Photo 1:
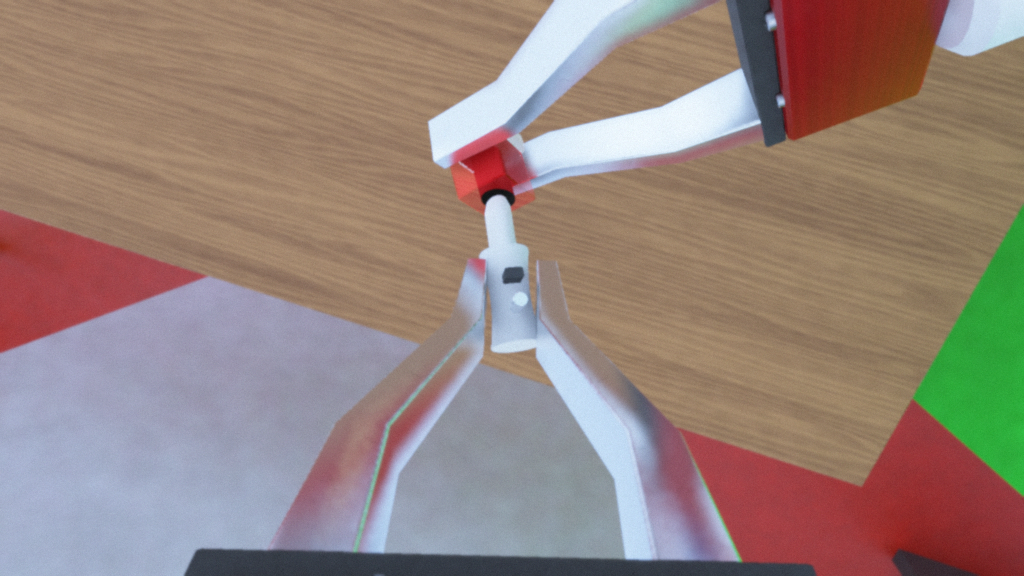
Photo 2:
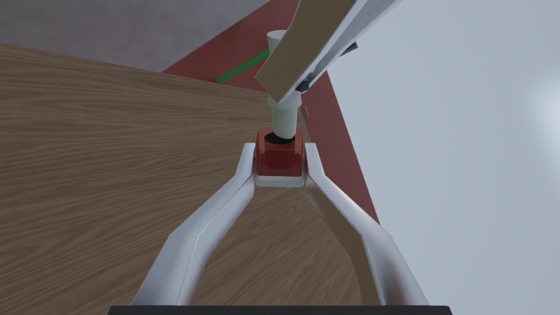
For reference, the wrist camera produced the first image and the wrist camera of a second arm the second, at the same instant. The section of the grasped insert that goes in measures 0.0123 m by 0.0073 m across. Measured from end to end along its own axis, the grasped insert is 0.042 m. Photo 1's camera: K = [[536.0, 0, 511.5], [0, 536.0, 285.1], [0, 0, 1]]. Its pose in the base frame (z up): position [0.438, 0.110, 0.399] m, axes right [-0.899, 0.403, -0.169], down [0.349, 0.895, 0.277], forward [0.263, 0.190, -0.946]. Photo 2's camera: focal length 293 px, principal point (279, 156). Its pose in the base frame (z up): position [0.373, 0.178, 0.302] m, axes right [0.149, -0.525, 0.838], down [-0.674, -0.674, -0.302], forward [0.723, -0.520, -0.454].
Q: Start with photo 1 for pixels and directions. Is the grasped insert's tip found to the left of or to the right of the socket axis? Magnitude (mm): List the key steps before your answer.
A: Leading end at (496, 203), socket at (498, 199)
Gap along the axis ≈ 1.9 mm
Pushed straight in, it lands at (494, 197)
Its miss has a component of 3.2 px left
Scale that way ≈ 3.44 px/mm
Offset = 3.2 / 3.44 = 0.9 mm
Answer: 0.9 mm left

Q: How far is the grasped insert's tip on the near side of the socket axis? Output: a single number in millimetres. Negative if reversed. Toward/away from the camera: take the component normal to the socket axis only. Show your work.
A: Photo 1: leading end at (496, 203), socket at (498, 199)
Photo 2: leading end at (283, 134), socket at (279, 137)
Let g be the gap along the axis, d the offset away from photo 1's camera, and s the offset to the right in photo 1
s ≈ -0.9 mm
In photo 1 it looks 1.0 mm out along the axis: 0.88 g + 0.48 d = 1.0
In photo 2 it looks 1.7 mm across the axis (right is positive): -0.91 d - 0.41 s = 1.7
Solving: g = 1.9 mm, d = -1.5 mm
Answer: +1.5

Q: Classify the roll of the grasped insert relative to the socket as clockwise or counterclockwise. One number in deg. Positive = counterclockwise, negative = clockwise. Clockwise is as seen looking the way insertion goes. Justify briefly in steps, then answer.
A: Across its leading end, its midline runs from (486, 204) to (506, 203)
Matched to the socket, that would run from (488, 206) to (505, 200)
So it's rolled about 37° clockwise
Answer: -37

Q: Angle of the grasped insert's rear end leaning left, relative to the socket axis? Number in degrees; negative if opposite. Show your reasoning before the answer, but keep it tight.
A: Leading end at (496, 203)
30 mm back along its center line: (511, 302)
If it were straight, that would be at (523, 298)
The difference has a component of 13.2 px left
At about 3.7 px/mm, that's 13.2 / 3.7 = 3.6 mm
Its rear end leans asin(3.6 / 30) = 7° that way, so its leading end points right
Answer: +7

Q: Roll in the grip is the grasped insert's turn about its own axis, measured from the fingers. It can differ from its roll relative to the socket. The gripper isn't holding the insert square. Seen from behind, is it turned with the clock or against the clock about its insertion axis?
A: It's turned with the clock.

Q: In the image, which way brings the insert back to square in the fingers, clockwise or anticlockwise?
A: anticlockwise

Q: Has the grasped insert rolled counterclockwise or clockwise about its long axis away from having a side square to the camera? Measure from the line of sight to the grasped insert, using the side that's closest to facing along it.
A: Clockwise
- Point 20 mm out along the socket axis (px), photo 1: (516, 260)
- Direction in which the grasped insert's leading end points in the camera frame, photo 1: [-0.14, -0.94, 0.31]
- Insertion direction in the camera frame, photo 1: [-0.25, -0.91, 0.34]
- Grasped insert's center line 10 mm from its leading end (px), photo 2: (284, 114)
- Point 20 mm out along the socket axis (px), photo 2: (279, 99)
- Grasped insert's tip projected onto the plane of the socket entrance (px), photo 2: (283, 137)

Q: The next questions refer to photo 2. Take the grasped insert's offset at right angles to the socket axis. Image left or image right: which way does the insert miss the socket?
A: Image right
